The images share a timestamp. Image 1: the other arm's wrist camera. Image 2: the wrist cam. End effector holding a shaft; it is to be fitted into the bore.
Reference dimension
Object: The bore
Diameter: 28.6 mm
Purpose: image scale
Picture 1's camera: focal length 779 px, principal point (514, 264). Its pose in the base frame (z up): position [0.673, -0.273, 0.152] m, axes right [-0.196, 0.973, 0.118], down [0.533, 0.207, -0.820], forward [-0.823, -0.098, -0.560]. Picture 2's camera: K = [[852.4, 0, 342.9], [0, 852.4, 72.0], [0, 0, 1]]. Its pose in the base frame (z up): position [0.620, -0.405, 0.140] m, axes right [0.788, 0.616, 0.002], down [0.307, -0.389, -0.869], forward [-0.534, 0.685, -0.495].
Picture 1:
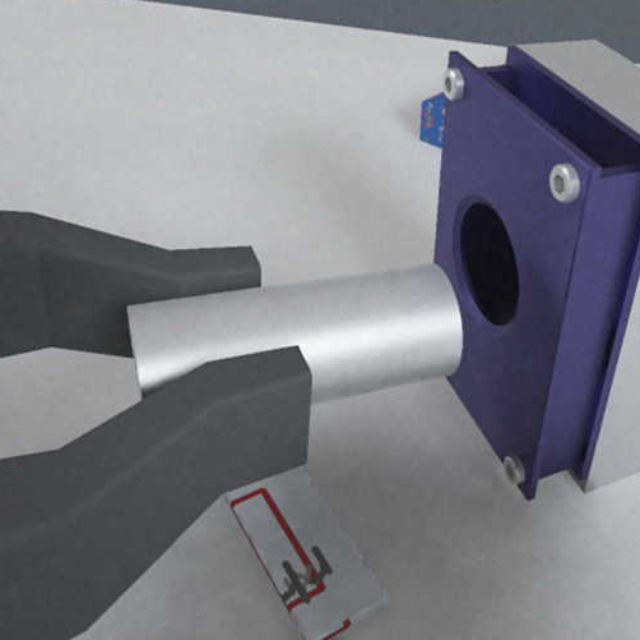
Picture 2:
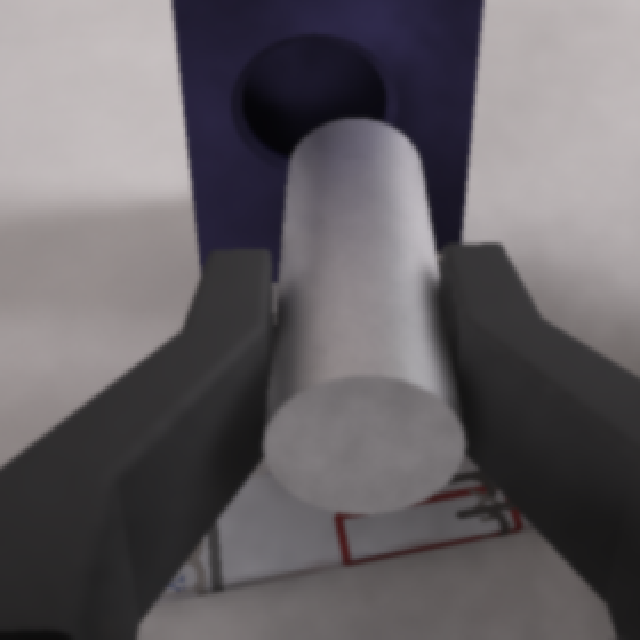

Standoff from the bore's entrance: 14 mm
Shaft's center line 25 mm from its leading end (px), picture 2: (358, 264)
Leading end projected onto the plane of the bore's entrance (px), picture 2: (351, 133)
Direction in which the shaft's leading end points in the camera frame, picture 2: [-0.01, -0.46, 0.89]

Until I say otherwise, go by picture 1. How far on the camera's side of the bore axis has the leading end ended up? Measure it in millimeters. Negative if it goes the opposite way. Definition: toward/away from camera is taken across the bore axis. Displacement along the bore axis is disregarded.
1
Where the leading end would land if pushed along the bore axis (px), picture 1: (495, 305)

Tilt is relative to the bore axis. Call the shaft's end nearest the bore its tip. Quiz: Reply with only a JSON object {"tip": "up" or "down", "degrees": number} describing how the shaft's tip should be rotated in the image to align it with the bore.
{"tip": "up", "degrees": 3}

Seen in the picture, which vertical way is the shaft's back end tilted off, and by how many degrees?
Up, 3°
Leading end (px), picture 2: (355, 176)
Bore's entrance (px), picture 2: (314, 108)
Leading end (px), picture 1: (438, 319)
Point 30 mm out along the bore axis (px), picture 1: (356, 292)
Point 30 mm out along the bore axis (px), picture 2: (317, 204)
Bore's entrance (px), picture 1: (483, 265)

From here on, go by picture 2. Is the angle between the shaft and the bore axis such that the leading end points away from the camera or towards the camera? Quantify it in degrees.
3 degrees away

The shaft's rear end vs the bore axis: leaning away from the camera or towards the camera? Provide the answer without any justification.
Towards

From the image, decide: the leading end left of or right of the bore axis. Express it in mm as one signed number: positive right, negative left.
7

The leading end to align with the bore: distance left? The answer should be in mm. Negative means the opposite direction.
7
